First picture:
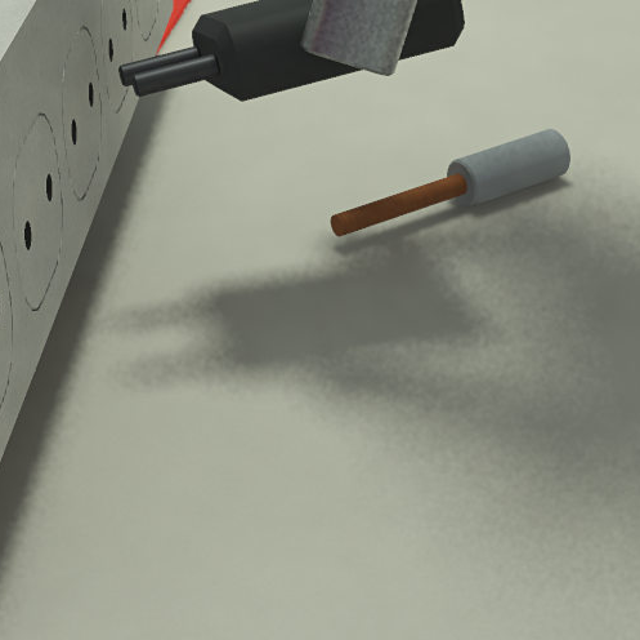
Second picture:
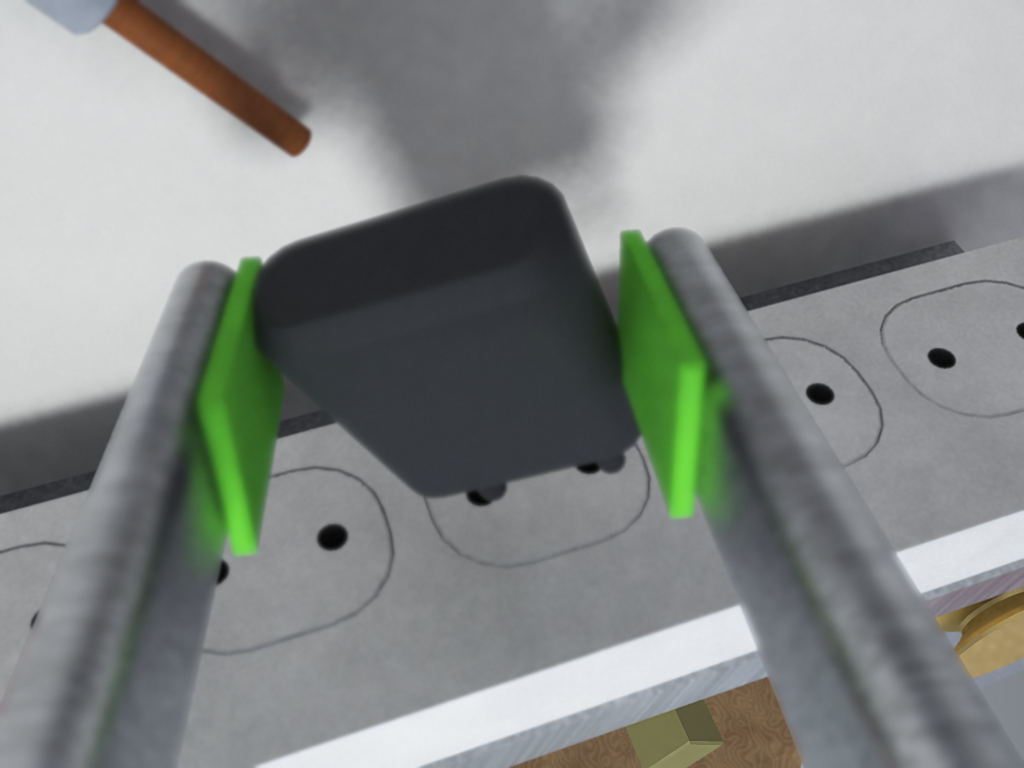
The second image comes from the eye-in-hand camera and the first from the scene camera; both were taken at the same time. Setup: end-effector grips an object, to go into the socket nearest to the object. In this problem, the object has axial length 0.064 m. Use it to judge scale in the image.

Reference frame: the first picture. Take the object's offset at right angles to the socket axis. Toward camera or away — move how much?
3 mm away from the camera.

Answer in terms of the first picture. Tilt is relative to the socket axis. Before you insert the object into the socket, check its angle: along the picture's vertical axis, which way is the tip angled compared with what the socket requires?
Down

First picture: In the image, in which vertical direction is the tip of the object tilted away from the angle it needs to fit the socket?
Down

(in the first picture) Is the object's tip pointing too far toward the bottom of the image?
Yes

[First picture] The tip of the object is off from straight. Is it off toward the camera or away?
toward

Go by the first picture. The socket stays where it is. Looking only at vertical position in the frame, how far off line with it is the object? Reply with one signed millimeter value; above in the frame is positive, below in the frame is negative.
+6 mm

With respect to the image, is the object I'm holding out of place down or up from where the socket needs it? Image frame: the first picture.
up
